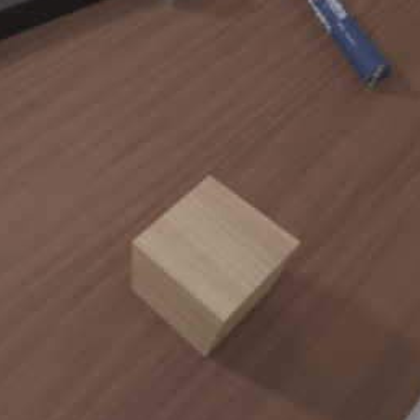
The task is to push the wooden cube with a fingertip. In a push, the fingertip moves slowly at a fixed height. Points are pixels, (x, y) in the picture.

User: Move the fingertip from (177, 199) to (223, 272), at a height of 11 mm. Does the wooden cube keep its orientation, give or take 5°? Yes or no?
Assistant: No

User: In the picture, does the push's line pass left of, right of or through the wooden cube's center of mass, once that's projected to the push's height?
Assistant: Right of it

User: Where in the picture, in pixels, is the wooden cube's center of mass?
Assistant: (207, 268)
